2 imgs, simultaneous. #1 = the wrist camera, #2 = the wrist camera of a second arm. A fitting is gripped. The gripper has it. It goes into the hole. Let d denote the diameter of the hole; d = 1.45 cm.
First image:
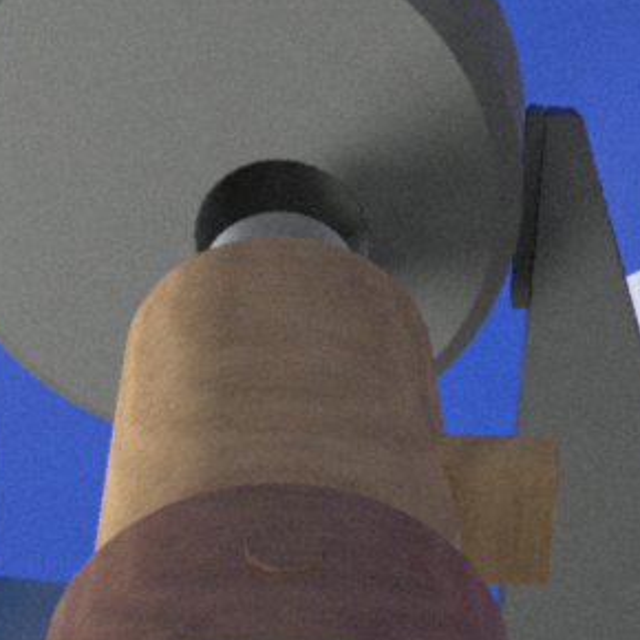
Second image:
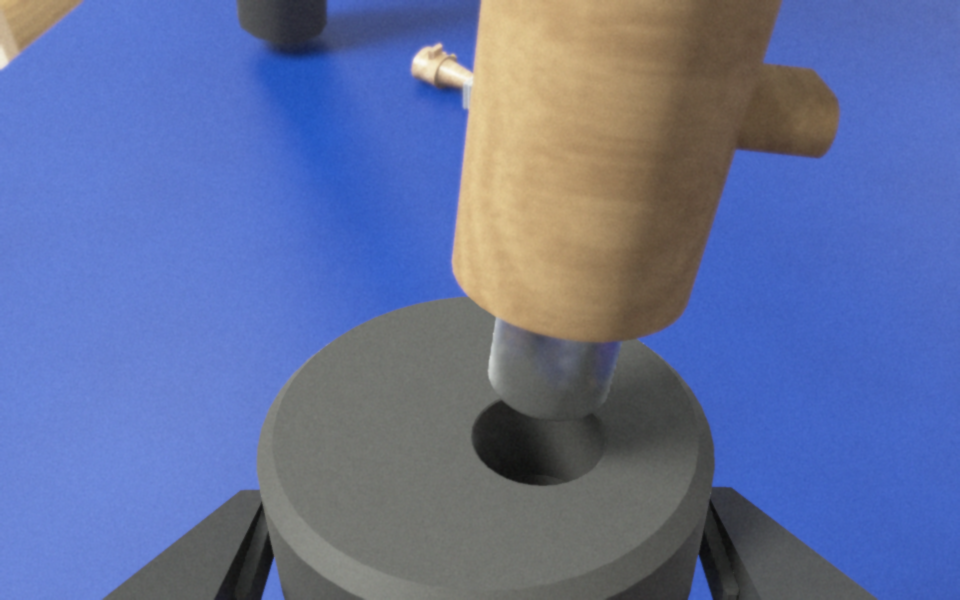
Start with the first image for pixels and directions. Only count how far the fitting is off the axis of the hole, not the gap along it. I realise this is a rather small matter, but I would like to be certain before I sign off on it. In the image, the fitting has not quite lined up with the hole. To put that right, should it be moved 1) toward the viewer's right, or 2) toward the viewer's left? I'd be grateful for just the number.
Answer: 2

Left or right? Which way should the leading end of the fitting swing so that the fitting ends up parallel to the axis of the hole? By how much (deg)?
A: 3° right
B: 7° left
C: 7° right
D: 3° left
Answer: C

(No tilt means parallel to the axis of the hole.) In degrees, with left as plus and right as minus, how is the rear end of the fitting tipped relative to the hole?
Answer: -7°

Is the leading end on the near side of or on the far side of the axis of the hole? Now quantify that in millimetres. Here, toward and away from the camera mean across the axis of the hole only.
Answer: 0 mm
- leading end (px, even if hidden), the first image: (279, 280)
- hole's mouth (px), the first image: (282, 240)
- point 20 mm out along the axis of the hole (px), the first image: (249, 353)
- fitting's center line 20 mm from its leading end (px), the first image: (278, 409)
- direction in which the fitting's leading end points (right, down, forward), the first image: [0.00, -0.45, 0.89]
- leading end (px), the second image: (547, 380)
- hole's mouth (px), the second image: (539, 435)
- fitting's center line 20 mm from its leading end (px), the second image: (582, 214)
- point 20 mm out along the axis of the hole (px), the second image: (545, 282)
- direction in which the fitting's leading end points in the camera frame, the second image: [-0.11, 0.81, 0.58]
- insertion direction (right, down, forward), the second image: [0.01, 0.82, 0.57]
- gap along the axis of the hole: 8 mm
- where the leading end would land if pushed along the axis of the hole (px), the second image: (545, 434)
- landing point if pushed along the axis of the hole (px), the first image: (290, 240)
